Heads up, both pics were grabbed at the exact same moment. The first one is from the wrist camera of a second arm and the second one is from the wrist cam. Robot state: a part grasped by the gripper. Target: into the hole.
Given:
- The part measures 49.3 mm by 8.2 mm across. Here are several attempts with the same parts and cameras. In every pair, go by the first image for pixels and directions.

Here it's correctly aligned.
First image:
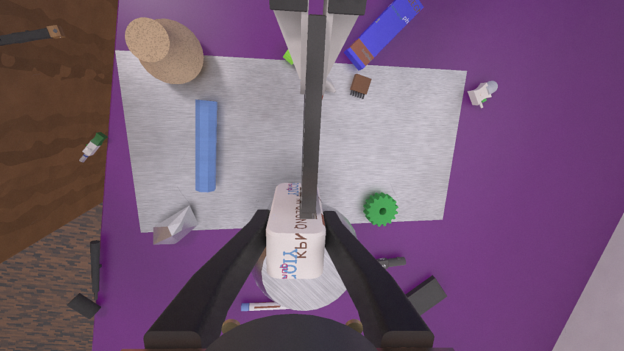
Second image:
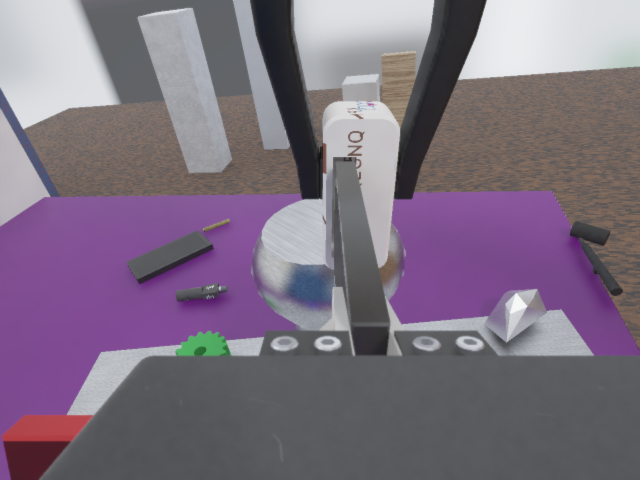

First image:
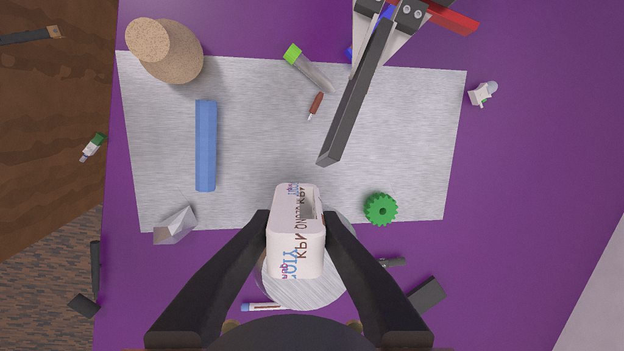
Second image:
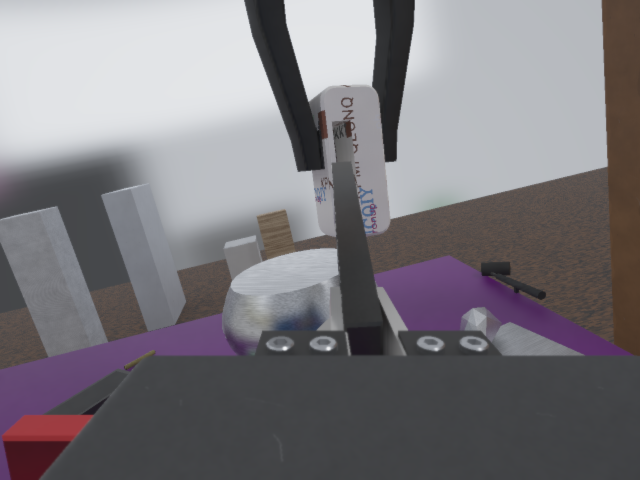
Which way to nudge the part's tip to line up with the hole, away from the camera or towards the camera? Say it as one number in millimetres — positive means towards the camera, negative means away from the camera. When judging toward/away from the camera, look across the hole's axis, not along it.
19.5
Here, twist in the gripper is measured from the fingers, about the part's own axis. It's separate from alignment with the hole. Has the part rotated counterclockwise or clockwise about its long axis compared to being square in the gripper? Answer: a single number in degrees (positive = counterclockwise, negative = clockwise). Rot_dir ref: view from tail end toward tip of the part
4
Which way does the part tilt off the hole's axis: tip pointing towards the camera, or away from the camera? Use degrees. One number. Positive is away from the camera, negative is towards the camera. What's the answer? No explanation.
-25
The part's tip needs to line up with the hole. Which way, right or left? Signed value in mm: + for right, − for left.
-11.1

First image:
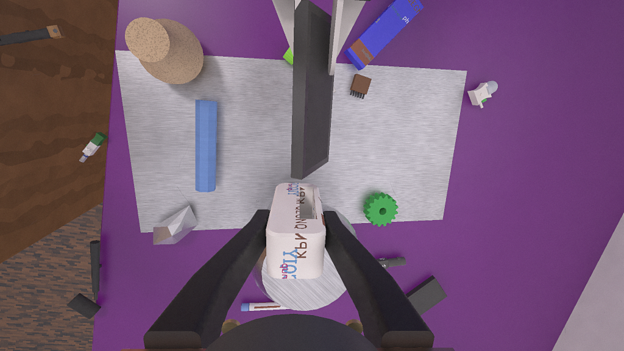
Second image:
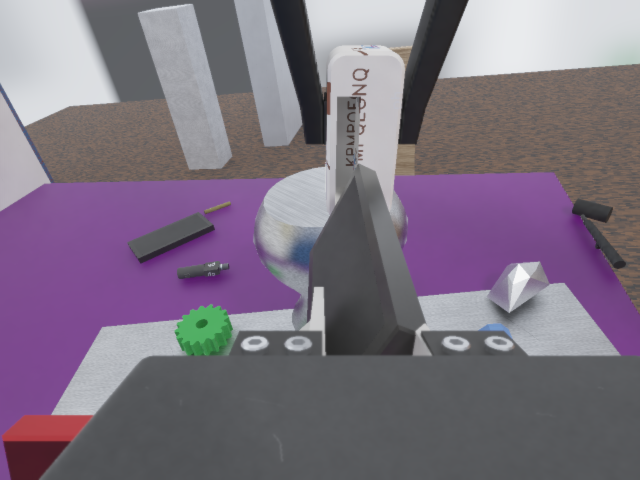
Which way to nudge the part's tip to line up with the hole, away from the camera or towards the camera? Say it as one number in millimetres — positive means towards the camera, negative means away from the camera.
22.6
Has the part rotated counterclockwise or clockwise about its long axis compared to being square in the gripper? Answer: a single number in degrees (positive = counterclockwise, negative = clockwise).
-25
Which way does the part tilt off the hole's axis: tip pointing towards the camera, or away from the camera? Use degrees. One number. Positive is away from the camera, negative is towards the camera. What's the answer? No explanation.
0
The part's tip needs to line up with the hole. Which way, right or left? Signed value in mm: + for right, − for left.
-1.9

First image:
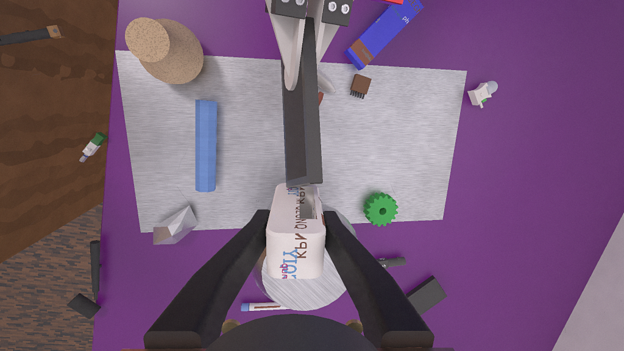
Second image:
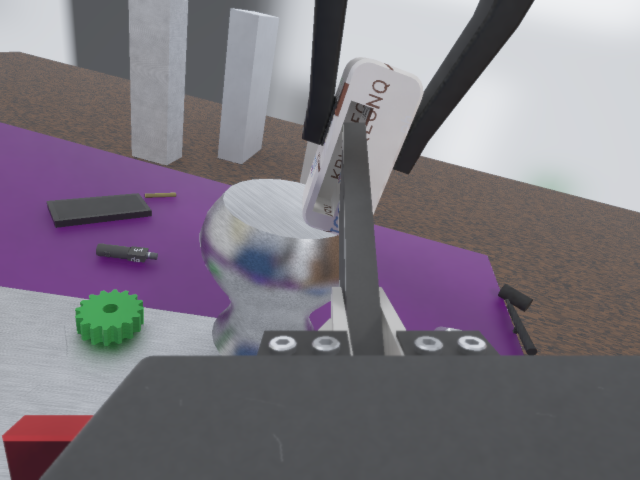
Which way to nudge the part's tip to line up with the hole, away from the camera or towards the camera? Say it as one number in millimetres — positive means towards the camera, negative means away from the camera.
0.9
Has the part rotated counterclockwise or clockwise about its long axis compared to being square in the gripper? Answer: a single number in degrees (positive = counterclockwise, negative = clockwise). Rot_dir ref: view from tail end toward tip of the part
0
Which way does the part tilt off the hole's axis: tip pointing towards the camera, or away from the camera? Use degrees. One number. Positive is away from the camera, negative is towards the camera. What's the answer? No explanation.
-23
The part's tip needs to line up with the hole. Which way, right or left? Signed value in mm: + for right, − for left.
3.6

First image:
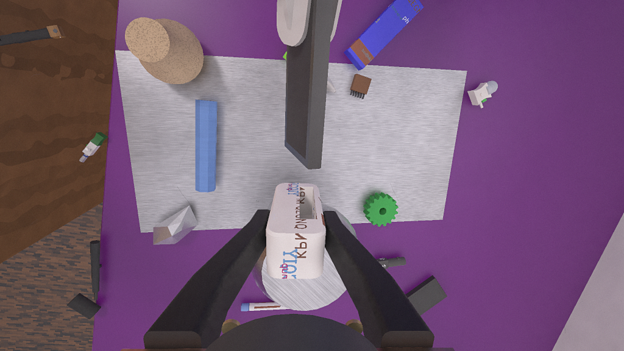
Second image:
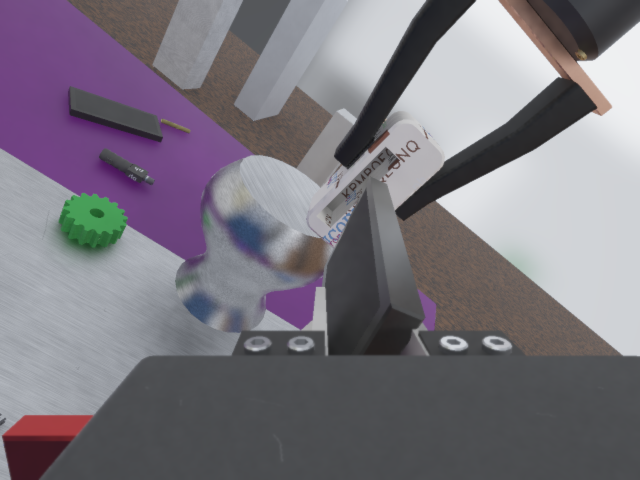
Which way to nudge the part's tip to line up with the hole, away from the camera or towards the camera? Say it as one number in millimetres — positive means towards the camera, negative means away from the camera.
6.5
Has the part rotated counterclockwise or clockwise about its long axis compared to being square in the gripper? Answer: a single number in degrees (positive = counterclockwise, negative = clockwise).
-24
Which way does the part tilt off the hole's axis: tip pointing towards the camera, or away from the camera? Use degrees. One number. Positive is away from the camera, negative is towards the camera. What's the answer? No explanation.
2
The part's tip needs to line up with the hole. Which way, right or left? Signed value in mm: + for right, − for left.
5.4
